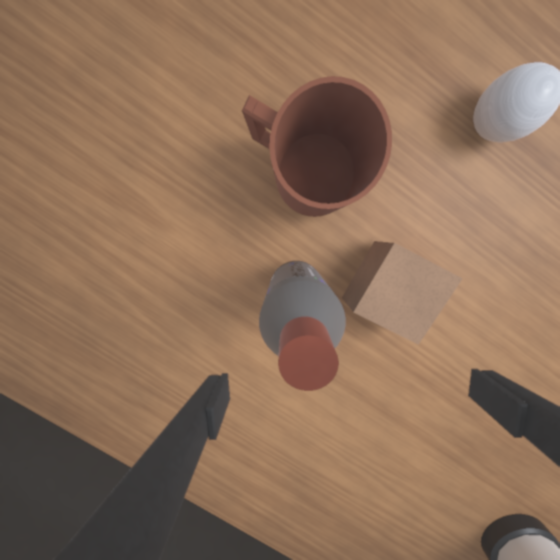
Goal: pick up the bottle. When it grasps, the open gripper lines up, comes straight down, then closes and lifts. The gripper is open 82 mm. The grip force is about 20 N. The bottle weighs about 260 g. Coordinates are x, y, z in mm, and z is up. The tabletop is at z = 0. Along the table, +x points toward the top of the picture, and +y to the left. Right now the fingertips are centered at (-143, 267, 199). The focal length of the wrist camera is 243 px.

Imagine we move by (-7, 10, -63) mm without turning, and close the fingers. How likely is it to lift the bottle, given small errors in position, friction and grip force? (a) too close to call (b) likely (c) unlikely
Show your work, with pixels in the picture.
Open fingertips: (237, 333) and (373, 330)
Their height above the table: 136 mm
Way in: clear.
The fingers overlap it by 36 mm from their tips.
Width at the pads: 37 mm
Once gripped, the pads press on it about 30° from head-on.
Weight: about 260 g
Center of mass: (298, 302), 1 mm horizontally from the middle of where it's gripped
The pads can hold that.
Answer: b
